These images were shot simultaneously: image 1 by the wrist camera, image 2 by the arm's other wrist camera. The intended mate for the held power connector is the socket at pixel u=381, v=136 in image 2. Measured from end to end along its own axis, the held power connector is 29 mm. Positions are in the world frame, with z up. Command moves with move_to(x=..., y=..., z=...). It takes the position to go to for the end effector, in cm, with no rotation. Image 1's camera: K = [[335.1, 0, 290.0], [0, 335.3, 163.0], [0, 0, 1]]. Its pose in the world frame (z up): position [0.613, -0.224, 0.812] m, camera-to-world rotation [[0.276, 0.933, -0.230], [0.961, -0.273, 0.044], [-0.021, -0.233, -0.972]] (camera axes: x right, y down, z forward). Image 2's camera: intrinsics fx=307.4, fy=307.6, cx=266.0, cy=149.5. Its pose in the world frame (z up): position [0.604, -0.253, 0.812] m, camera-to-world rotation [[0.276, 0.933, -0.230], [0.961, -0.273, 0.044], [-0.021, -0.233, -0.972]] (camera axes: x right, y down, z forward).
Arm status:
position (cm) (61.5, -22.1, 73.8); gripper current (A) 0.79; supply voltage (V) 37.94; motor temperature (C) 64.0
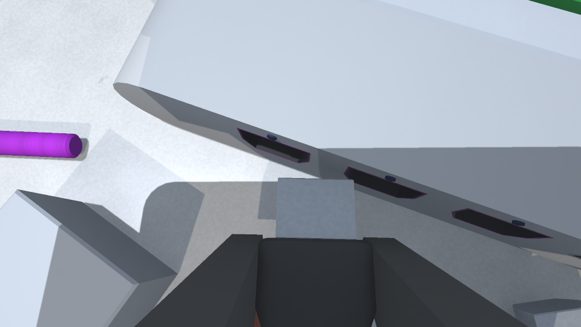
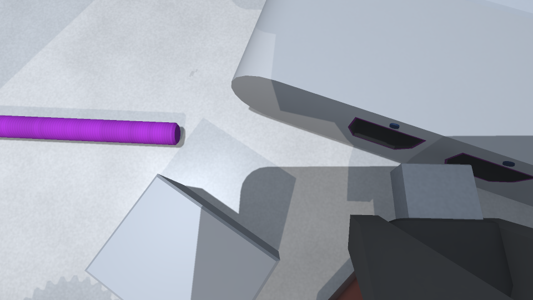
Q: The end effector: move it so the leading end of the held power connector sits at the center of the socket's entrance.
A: move_to(x=60.4, y=-22.7, z=73.6)
